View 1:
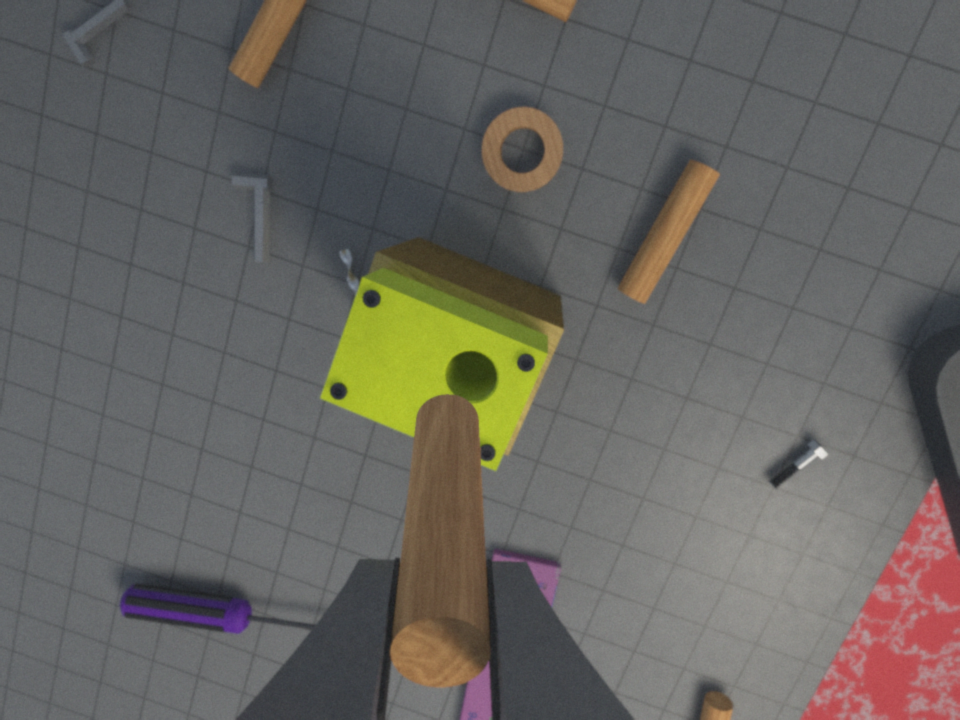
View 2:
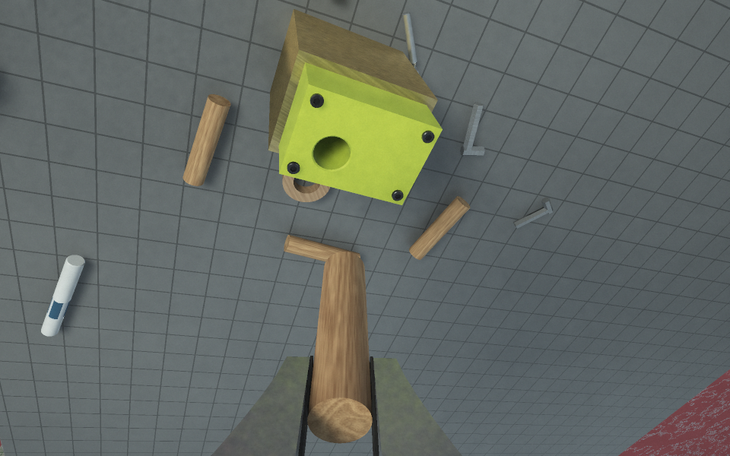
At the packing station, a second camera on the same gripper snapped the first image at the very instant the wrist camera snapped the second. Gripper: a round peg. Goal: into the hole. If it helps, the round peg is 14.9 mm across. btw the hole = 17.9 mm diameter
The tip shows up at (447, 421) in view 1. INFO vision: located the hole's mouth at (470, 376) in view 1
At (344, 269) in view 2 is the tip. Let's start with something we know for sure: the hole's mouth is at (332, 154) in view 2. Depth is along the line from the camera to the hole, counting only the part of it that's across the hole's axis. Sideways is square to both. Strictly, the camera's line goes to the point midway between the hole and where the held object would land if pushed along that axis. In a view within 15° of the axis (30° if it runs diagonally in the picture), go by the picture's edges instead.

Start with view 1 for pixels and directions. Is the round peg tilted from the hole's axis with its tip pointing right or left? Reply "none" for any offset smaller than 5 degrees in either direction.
Left
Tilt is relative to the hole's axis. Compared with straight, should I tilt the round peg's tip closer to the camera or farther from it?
Farther from the camera.
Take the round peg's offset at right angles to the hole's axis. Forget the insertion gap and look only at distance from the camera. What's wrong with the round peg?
Too close to the camera.
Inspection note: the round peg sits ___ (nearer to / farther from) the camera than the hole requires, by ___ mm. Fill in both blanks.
Nearer to, 8.9 mm
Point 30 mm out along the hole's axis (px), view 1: (459, 403)
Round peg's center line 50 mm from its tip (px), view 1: (442, 574)
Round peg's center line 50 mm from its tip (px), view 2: (341, 369)
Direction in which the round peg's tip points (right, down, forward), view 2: [-0.03, -0.44, 0.90]
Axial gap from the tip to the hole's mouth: 70.7 mm
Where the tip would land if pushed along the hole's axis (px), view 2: (327, 170)
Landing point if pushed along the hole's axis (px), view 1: (478, 352)
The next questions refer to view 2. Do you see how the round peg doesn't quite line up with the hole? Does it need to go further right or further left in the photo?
It needs to go further right.
